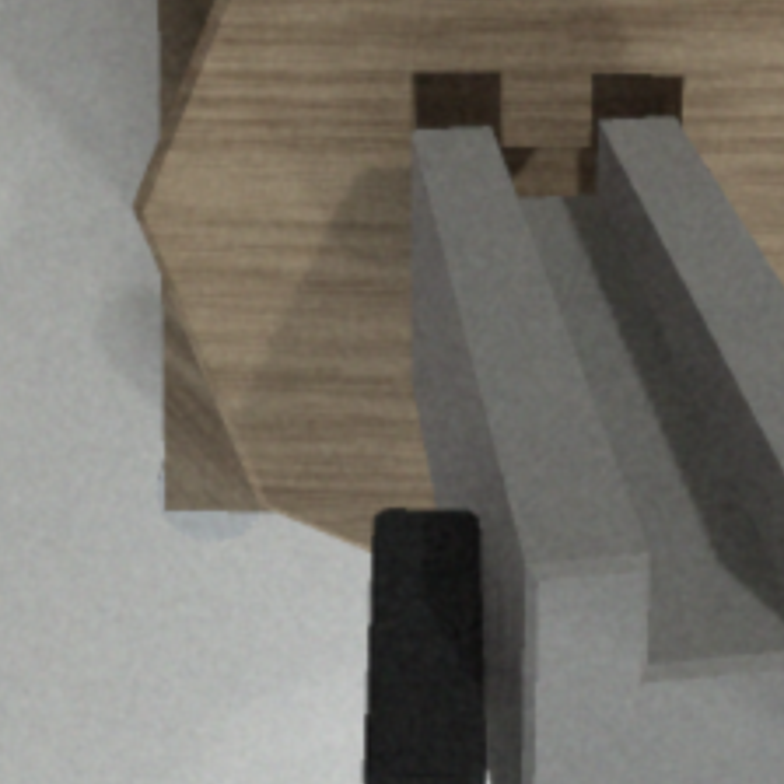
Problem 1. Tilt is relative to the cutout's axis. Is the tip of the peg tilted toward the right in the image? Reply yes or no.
no
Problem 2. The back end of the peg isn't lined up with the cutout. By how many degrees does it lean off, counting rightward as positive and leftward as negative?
+8.8°
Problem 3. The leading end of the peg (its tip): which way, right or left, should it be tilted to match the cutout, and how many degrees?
Right, 8.8°
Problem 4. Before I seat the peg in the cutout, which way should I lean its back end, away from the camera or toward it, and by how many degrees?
Toward the camera, by 6.8 degrees.
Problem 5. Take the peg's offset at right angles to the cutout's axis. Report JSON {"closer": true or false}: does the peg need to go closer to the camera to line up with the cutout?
{"closer": true}
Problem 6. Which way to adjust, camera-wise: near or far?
Near.
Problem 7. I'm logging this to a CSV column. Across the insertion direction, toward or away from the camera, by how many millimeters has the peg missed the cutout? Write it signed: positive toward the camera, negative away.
-1.6
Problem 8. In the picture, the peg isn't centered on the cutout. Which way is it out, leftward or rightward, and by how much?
Leftward, 1.0 mm
